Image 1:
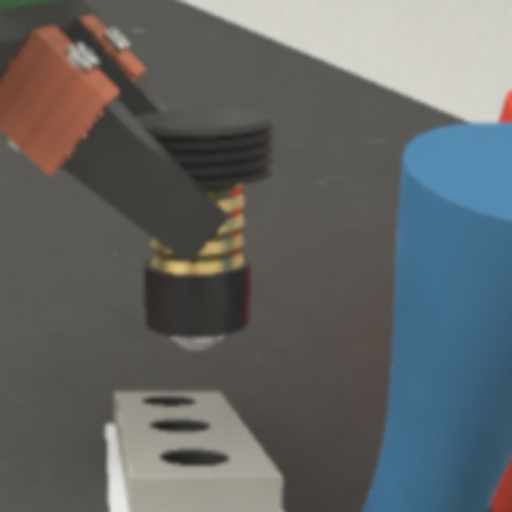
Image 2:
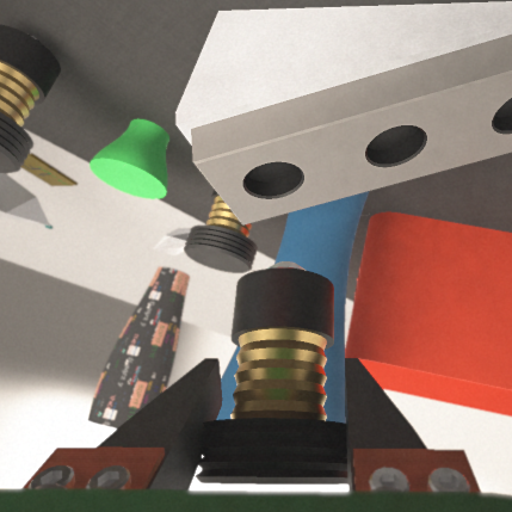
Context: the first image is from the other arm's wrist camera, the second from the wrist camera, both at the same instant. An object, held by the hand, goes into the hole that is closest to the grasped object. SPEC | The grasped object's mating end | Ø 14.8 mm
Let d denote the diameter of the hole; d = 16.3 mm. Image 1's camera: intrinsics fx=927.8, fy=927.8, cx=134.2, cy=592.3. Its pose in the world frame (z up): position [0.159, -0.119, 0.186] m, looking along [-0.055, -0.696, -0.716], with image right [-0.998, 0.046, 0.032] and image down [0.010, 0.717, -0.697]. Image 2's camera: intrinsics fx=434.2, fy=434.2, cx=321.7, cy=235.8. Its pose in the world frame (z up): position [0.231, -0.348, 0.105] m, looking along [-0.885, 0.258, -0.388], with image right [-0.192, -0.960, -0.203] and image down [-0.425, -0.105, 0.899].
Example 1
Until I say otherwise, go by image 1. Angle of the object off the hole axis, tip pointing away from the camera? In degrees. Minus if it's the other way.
11
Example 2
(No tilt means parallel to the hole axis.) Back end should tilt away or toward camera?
away
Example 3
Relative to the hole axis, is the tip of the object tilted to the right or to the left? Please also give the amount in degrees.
Right, 2°
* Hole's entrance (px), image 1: [194, 457]
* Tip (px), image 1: [196, 346]
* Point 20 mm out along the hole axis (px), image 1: [197, 375]
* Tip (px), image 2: [286, 266]
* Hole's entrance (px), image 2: [273, 181]
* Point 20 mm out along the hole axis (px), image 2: [284, 243]
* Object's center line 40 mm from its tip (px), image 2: [277, 439]
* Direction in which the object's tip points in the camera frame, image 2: [0.01, -0.88, 0.48]
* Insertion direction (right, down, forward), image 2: [-0.19, -0.87, 0.46]
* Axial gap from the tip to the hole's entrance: 27 mm
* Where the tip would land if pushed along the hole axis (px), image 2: [272, 181]
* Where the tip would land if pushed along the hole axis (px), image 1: [192, 457]
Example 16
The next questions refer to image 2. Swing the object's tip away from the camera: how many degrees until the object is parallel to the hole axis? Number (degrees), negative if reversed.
-1
